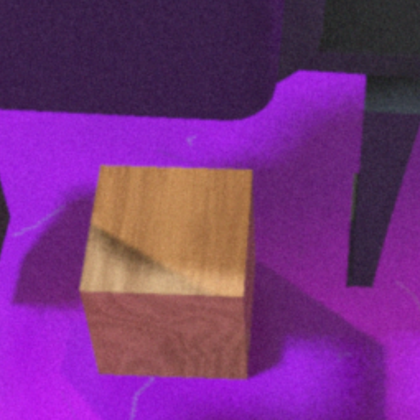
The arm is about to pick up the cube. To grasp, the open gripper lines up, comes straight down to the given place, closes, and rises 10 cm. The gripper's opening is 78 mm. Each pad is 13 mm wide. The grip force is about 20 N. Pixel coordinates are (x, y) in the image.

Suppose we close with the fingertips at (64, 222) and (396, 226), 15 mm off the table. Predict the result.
It's held firmly, and lifts cleanly.
